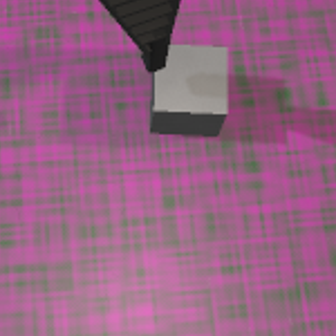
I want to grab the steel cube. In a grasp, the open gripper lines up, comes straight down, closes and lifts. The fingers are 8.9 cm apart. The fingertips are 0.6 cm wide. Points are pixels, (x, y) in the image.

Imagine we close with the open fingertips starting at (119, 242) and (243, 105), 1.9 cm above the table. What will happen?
A finger catches its edge, and pushes it aside.
